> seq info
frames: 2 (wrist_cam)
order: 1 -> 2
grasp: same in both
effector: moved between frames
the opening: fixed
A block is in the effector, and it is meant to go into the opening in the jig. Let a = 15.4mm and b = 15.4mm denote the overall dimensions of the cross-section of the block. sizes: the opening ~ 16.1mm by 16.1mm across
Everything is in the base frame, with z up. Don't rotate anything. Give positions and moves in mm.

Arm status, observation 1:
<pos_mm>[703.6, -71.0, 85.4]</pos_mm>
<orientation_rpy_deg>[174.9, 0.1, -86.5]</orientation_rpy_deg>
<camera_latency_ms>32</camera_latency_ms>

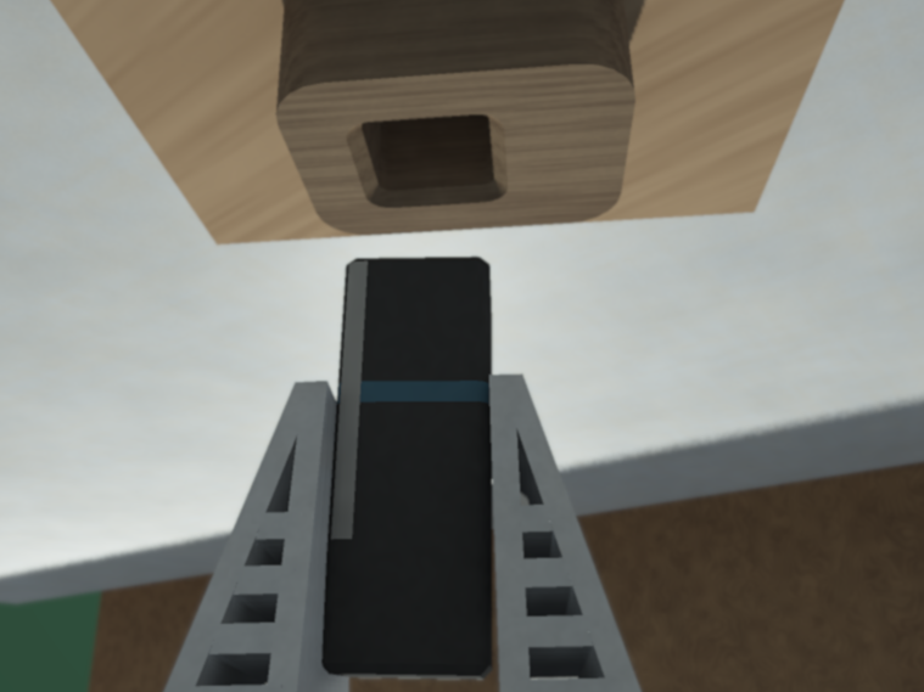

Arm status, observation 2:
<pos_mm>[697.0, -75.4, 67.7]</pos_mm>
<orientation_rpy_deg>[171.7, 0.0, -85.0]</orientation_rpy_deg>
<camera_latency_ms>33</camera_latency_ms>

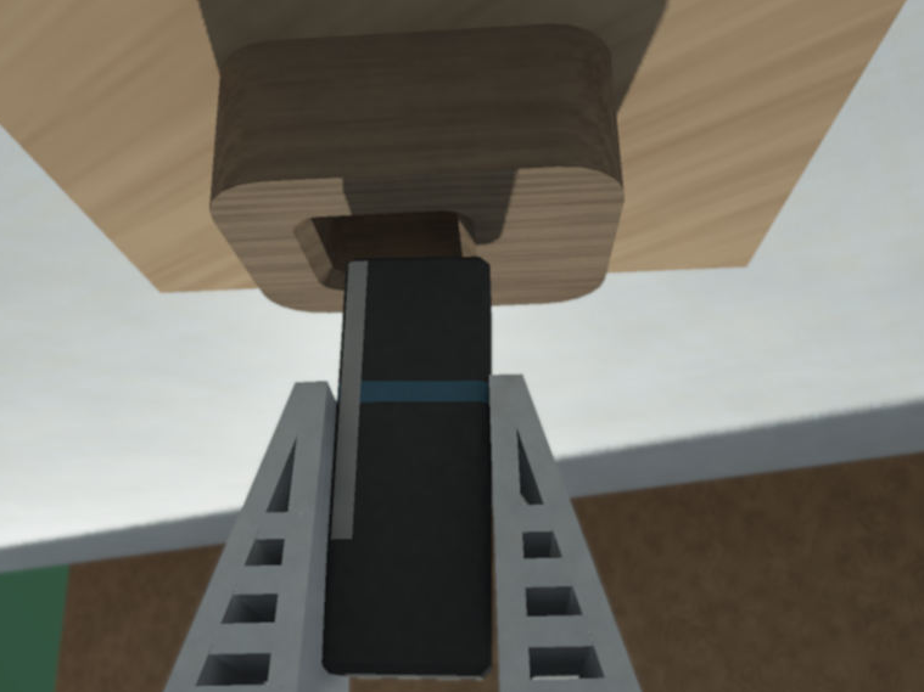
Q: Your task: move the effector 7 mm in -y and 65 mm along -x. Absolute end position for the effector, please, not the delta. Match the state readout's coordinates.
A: [632.0, -82.4, 67.7]

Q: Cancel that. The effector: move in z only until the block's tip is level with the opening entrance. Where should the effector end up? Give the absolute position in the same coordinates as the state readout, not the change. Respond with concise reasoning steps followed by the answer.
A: Now at [697.0, -75.4, 67.7]
Move by [0.0, 0.0, -4.2]
x: 697.0 + 0.0 = 697.0
y: -75.4 + 0.0 = -75.4
z: 67.7 - 4.2 = 63.5
So: [697.0, -75.4, 63.5]
